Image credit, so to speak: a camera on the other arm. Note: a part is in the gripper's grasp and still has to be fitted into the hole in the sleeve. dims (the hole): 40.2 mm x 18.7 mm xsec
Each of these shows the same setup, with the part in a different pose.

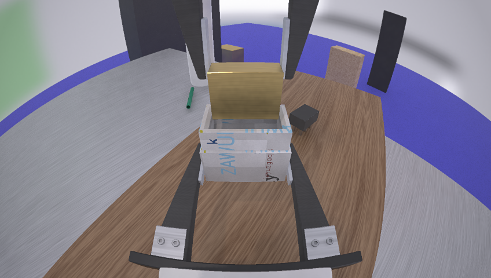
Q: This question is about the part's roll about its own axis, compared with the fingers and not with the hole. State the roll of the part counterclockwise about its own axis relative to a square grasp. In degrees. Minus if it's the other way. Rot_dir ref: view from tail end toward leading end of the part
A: 0
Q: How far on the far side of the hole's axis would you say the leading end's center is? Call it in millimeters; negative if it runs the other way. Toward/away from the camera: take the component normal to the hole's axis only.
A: 0.0
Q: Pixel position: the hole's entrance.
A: [245, 116]
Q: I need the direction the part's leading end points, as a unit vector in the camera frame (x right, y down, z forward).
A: [0.00, 0.74, 0.67]
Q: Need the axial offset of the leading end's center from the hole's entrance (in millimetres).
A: 2.8

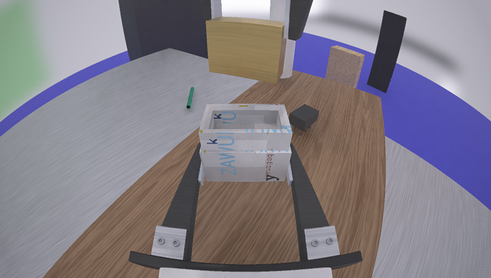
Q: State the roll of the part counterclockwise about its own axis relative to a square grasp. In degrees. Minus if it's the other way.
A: 10
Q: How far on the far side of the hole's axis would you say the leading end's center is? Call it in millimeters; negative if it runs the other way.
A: 3.7
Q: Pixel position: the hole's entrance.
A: [245, 116]
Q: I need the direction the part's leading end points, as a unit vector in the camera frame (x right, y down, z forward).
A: [-0.02, 0.72, 0.70]
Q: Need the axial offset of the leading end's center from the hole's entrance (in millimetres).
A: 25.3
